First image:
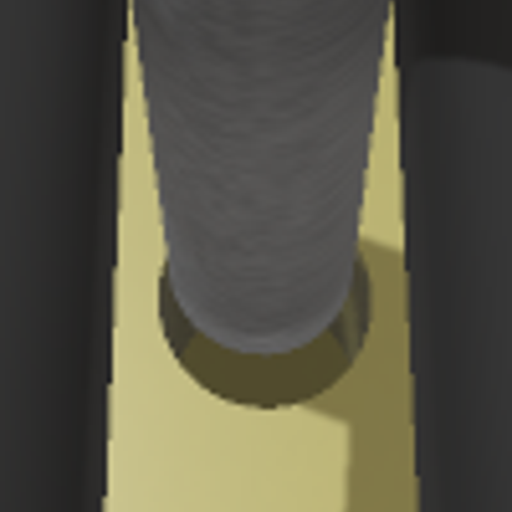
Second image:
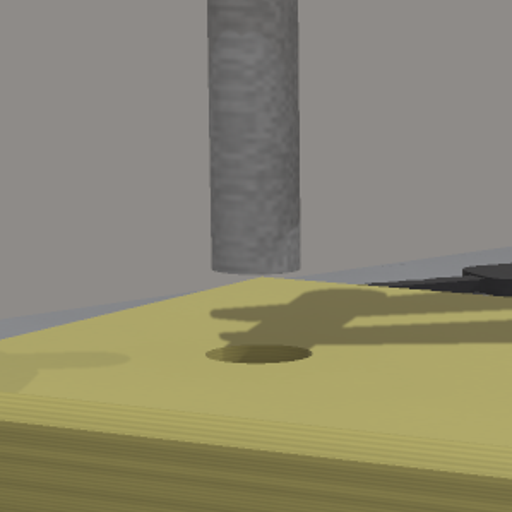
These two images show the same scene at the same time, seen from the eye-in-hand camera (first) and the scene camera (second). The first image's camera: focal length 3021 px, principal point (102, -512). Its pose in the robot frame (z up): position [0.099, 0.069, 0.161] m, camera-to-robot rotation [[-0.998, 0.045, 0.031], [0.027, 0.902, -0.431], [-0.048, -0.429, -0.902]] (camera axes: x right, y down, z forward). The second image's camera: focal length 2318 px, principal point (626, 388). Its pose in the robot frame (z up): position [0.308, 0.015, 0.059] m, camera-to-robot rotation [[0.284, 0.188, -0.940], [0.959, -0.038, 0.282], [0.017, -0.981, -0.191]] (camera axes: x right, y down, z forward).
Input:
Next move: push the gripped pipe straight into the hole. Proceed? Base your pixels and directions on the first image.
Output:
Yes. It's lined up and straight, so push it straight in.
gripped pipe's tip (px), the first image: (260, 259)
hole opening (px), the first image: (264, 298)
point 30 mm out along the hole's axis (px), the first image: (265, 144)
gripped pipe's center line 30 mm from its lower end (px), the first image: (260, 85)
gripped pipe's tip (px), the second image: (256, 268)
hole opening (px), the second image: (259, 353)
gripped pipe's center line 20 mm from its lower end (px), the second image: (253, 46)
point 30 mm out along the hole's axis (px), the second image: (254, 23)
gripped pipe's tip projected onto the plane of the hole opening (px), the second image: (257, 354)
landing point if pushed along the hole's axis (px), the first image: (260, 294)
